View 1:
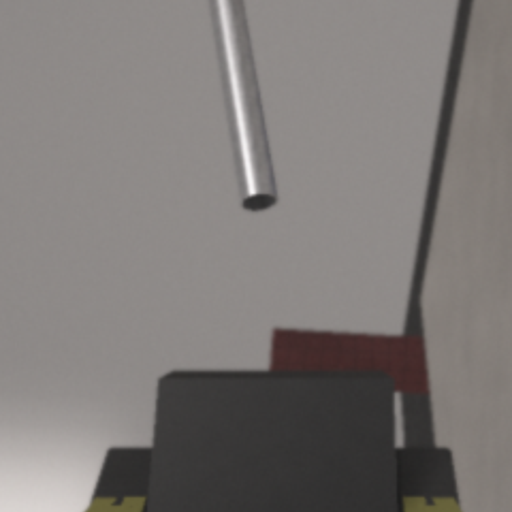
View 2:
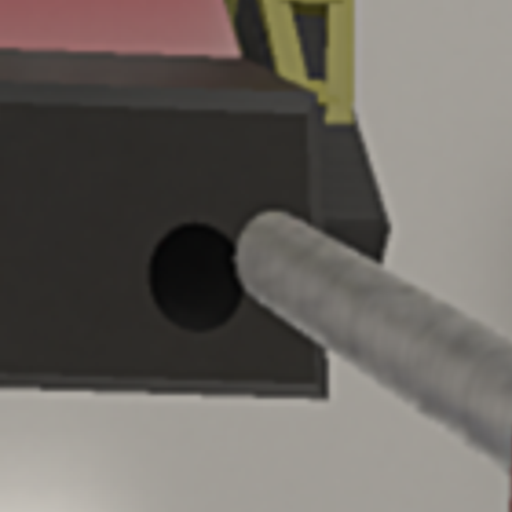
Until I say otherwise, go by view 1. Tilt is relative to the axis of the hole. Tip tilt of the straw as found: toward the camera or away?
As found, the tip is tilted 2.4° toward the camera.
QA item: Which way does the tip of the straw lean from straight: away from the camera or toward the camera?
The tip leans 2.4° toward the camera.
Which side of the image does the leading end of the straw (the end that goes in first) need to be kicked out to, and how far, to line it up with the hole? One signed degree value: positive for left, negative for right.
10.3°
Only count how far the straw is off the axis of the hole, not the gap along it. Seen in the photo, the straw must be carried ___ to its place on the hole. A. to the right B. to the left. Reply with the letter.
A
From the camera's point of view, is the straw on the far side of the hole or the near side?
The near side
